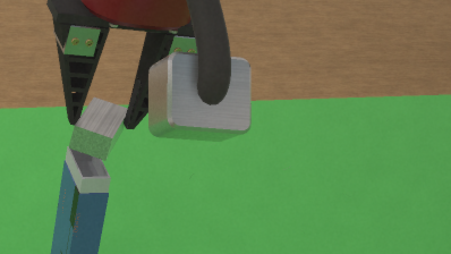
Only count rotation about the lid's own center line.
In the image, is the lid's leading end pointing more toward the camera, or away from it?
Away

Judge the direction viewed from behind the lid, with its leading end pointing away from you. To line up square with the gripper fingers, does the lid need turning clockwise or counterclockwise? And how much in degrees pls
Counterclockwise, 30.4°
